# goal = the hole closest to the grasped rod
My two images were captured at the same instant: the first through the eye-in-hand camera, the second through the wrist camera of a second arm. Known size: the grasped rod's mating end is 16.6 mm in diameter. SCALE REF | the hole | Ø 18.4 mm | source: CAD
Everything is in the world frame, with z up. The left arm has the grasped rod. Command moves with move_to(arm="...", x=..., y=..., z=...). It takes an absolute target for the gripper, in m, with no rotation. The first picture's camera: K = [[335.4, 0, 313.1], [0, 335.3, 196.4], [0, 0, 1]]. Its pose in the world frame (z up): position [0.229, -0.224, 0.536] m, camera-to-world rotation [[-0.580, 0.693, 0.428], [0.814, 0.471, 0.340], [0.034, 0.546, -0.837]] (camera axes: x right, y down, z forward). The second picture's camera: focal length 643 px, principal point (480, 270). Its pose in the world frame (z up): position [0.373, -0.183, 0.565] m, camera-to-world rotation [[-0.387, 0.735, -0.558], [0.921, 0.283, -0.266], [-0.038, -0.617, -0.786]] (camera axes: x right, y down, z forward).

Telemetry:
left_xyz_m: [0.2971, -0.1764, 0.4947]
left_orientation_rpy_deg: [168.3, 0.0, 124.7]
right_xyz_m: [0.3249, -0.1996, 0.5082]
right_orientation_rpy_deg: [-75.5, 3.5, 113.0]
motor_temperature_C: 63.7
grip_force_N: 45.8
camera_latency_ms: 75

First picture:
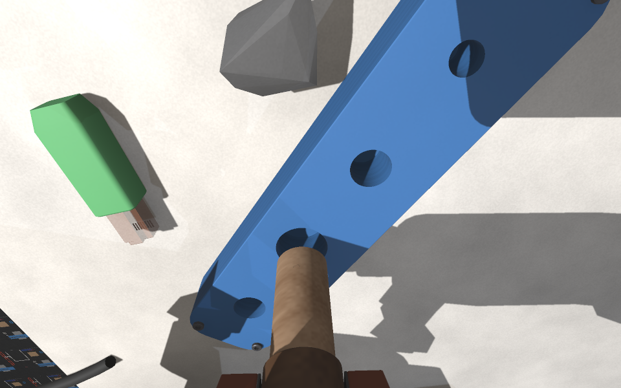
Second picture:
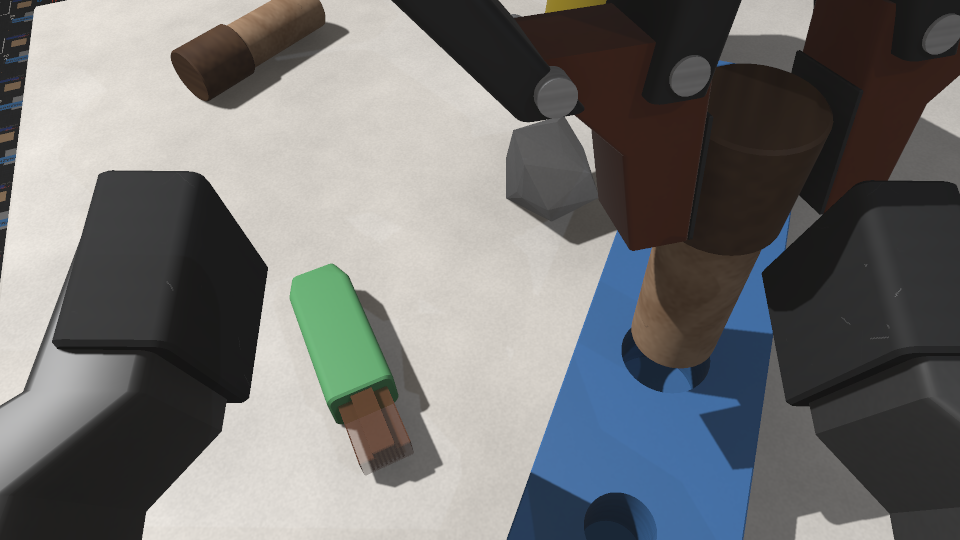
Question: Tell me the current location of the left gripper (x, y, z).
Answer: [0.2971, -0.1764, 0.4947]
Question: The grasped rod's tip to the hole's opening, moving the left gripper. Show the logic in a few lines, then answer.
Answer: Now at [0.2971, -0.1764, 0.4947]
Move by [0.0000, 0.0000, -0.0085]
x: 0.2971 + 0.0000 = 0.2971
y: -0.1764 + 0.0000 = -0.1764
z: 0.4947 - 0.0085 = 0.4862
Answer: move_to(arm="left", x=0.2971, y=-0.1764, z=0.4862)
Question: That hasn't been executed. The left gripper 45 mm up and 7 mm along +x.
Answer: move_to(arm="left", x=0.3041, y=-0.1764, z=0.5397)
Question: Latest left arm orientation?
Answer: [168.3, 0.0, 124.7]
